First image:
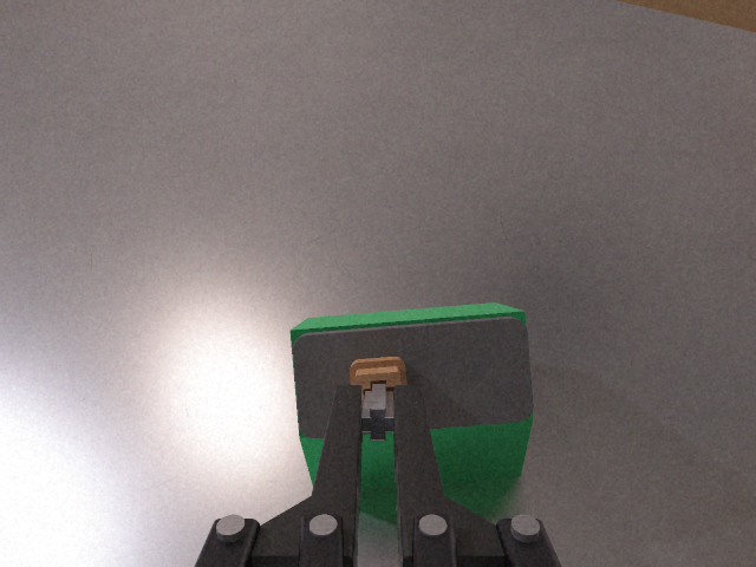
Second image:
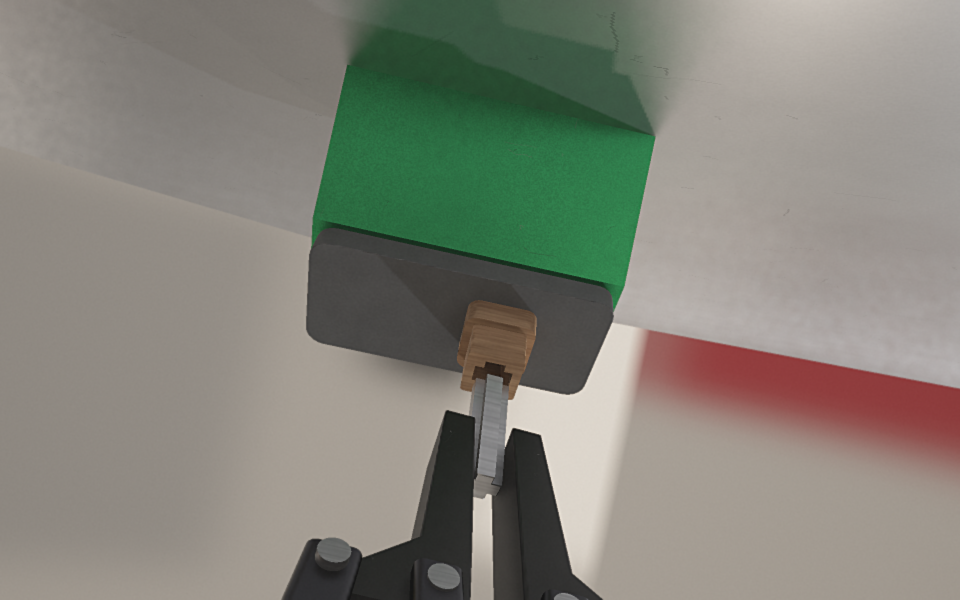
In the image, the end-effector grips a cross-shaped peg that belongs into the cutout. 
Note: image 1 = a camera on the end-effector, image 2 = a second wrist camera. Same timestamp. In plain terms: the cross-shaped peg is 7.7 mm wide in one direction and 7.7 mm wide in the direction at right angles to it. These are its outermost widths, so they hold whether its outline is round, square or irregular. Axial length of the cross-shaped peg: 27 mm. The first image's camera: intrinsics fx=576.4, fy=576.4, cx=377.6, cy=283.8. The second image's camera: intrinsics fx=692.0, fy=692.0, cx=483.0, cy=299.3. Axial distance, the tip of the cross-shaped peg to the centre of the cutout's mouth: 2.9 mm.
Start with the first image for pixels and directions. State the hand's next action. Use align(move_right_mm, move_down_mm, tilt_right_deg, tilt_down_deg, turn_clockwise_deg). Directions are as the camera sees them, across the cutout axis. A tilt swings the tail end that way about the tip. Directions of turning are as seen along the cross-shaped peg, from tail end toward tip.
align(0.0, 0.2, 1, -1, -5)
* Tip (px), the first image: (379, 397)
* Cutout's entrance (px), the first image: (379, 395)
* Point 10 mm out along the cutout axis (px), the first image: (379, 404)
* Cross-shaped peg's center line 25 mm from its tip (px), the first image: (377, 421)
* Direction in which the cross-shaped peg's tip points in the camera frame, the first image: [0.01, -0.04, 1.00]
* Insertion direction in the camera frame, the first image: [0.00, -0.03, 1.00]
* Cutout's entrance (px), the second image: (491, 376)
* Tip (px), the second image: (490, 386)
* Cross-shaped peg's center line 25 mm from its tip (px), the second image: (481, 477)
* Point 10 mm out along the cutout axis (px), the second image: (487, 409)
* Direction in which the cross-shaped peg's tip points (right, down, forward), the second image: [0.08, -0.63, 0.77]
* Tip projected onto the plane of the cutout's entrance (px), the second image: (491, 377)
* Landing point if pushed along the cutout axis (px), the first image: (379, 395)
